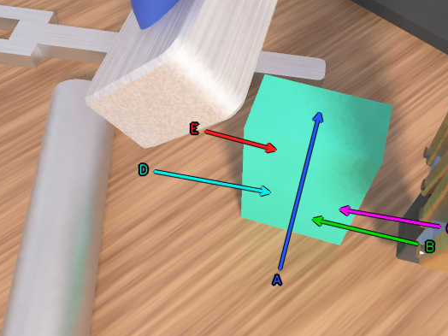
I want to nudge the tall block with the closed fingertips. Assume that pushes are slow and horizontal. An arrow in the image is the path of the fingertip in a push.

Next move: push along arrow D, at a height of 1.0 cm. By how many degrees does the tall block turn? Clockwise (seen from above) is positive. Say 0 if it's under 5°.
0

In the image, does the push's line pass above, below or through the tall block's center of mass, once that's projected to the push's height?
Through it

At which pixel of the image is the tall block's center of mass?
[306, 169]

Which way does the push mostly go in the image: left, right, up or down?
right

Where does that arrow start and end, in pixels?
From [155, 171] to [268, 192]
